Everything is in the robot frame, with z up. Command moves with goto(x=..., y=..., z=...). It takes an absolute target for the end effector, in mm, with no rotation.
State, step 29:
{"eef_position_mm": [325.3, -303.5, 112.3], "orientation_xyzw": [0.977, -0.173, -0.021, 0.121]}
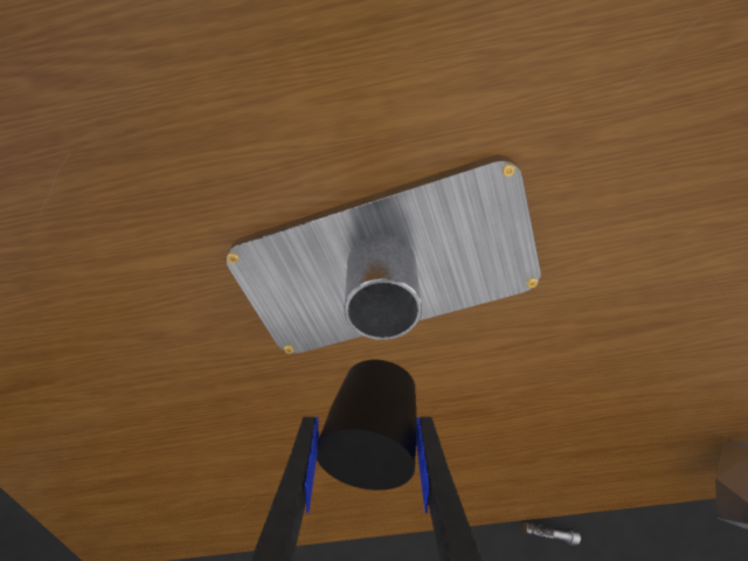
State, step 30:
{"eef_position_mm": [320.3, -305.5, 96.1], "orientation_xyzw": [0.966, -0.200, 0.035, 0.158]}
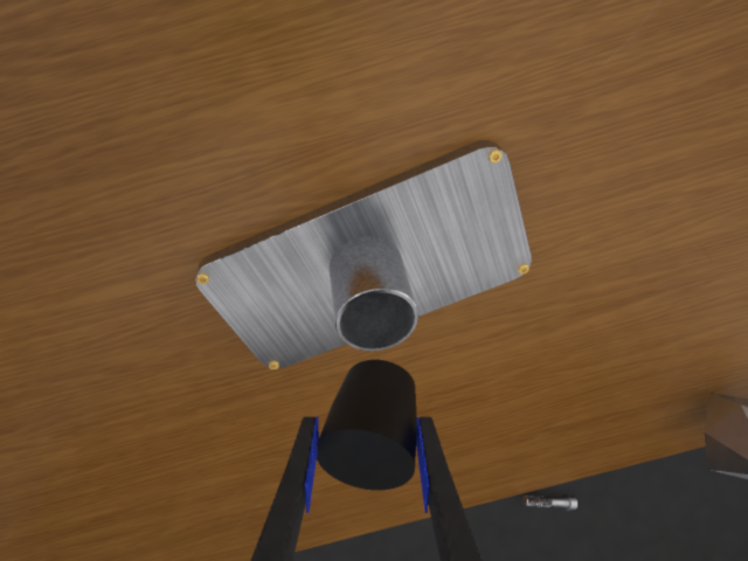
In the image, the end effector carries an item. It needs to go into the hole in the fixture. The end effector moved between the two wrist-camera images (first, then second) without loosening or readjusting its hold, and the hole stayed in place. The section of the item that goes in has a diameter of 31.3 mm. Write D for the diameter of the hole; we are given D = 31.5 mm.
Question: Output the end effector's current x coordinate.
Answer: 320.3 mm
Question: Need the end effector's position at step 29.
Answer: [325.3, -303.5, 112.3]
